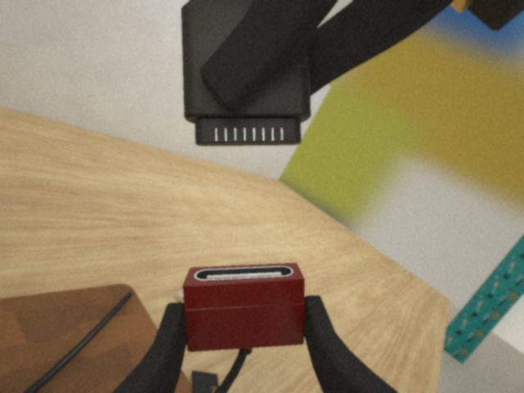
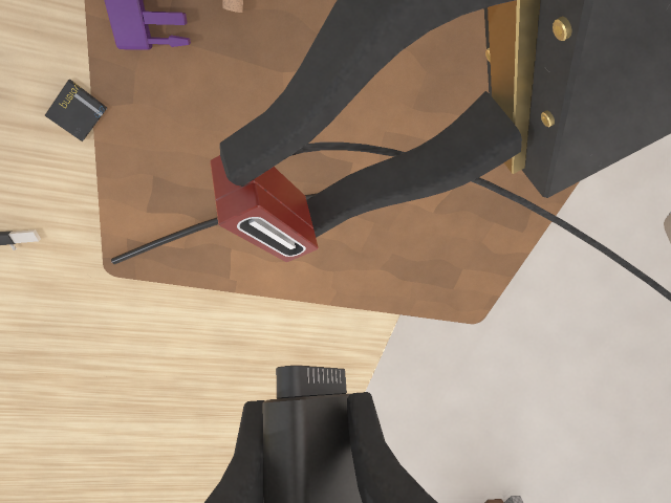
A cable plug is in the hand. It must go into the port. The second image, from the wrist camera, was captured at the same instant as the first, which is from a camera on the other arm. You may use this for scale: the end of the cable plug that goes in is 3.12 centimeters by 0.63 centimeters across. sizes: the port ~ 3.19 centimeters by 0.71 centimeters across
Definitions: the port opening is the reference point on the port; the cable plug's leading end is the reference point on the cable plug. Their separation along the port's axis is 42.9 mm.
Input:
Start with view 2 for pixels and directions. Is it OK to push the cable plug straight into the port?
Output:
No. Tilt the cable plug's rear end 9.5 degrees right and 4.5 degrees closer to the camera, pivoting on its leading end. Shift the cable plug 4 mm left and 5 mm farther from the camera. Then guide it straight in.
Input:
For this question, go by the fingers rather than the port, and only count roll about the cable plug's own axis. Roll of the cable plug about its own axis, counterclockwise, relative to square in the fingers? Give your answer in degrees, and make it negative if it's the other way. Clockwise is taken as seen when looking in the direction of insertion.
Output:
28.6
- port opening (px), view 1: x=244, y=272
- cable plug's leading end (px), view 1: x=249, y=144
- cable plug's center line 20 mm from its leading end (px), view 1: x=247, y=76
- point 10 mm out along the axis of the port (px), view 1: x=243, y=244
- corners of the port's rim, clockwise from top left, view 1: x=198, y=270, x=289, y=266, x=292, y=275, x=195, y=279
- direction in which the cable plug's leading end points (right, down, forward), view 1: [0.03, 1.00, 0.00]
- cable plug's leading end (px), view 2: x=314, y=368
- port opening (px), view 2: x=274, y=238
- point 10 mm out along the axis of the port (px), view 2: x=280, y=266
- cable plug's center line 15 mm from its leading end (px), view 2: x=317, y=430
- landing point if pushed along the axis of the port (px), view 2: x=284, y=229
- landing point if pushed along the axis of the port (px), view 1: x=252, y=279
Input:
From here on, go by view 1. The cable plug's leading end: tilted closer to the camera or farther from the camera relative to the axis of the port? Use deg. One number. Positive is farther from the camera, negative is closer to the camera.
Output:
-10.5
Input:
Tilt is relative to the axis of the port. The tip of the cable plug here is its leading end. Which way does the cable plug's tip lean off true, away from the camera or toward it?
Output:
Toward
